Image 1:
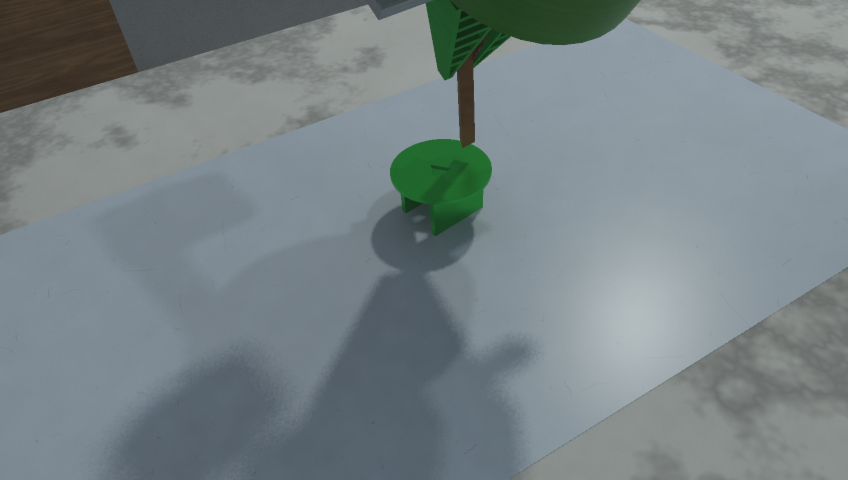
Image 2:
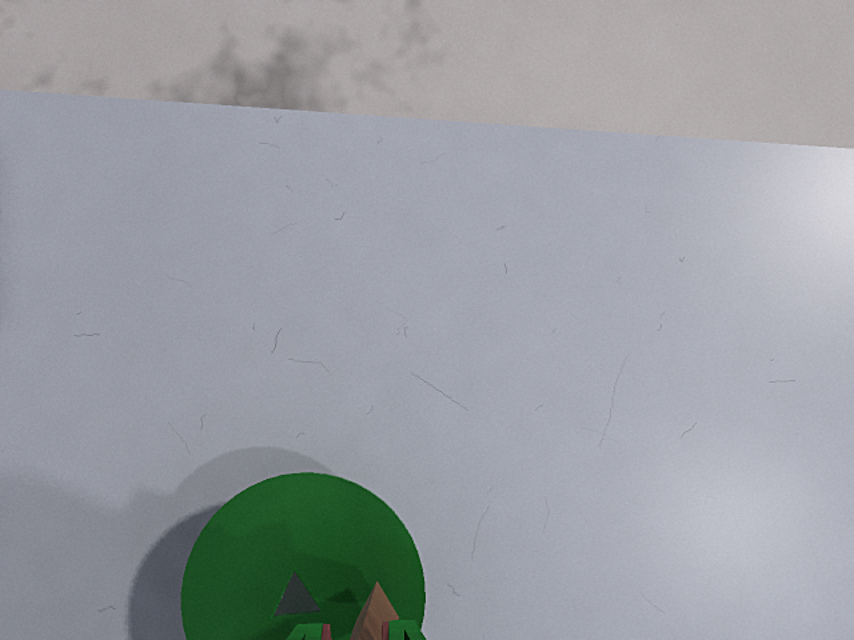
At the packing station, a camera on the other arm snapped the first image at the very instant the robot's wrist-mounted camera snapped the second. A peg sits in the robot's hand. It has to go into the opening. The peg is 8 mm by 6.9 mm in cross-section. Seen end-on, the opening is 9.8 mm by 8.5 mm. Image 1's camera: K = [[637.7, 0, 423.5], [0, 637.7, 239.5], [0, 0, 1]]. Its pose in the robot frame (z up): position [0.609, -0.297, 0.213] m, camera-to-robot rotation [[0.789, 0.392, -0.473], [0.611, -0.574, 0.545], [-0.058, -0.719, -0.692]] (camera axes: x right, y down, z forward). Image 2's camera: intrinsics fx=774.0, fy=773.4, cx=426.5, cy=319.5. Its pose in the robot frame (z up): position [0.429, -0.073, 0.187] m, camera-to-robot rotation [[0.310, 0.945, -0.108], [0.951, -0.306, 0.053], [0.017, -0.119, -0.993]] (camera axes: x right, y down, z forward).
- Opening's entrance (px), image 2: (295, 600)
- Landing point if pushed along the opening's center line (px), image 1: (465, 156)
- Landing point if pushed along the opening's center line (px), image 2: (379, 595)
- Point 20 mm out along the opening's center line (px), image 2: (278, 627)
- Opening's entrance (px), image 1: (438, 170)
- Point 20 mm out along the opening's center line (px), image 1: (437, 135)
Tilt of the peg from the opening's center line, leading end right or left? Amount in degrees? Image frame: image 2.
Right, 1°
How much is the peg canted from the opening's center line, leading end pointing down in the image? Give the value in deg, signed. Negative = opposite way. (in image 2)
0
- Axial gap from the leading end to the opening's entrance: 8.0 mm
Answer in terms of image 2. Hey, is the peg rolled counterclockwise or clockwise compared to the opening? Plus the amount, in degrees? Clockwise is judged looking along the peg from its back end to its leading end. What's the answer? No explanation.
Clockwise, 3°
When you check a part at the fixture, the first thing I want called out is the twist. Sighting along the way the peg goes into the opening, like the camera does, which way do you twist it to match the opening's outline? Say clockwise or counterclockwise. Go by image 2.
counterclockwise
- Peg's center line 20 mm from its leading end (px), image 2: (369, 635)
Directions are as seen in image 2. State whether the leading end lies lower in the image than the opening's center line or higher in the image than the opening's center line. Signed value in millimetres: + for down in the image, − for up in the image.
-0.8
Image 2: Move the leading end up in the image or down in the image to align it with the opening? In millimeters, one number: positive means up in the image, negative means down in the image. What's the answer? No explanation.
-0.8
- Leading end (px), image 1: (465, 142)
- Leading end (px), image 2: (377, 605)
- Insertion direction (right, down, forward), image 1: [0.06, 0.72, 0.69]
